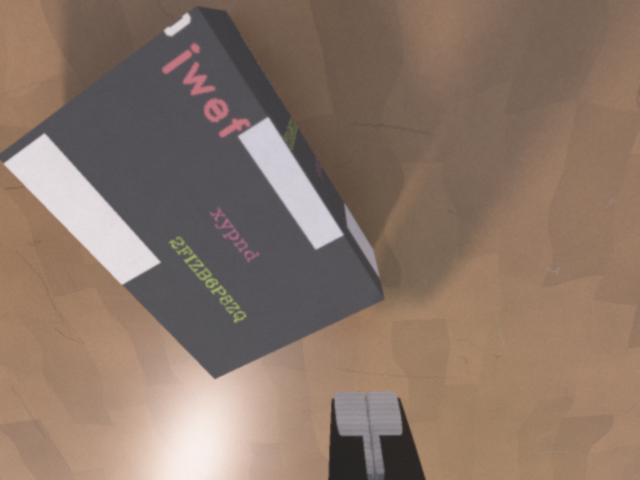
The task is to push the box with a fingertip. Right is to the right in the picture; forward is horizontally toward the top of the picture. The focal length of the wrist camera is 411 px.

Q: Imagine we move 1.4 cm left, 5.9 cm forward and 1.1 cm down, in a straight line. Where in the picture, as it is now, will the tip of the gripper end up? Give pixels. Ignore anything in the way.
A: (308, 175)

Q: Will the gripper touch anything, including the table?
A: Yes
